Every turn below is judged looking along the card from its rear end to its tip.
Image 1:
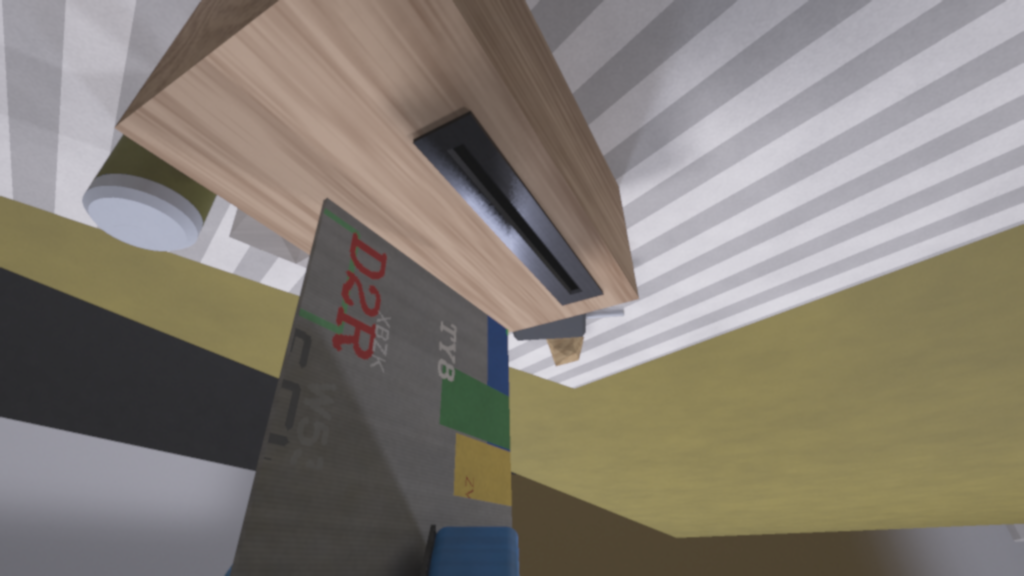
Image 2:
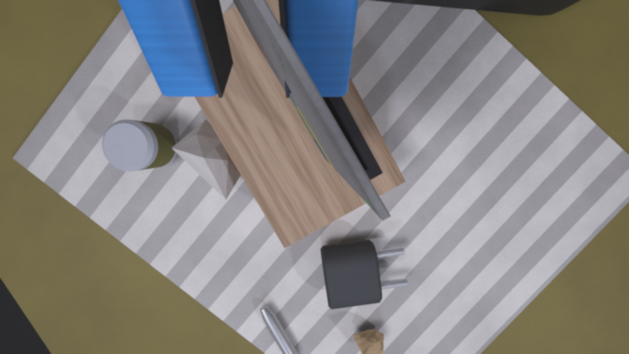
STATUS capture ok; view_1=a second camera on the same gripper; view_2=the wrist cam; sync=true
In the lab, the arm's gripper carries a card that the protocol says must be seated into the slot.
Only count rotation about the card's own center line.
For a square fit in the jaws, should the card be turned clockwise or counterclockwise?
clockwise
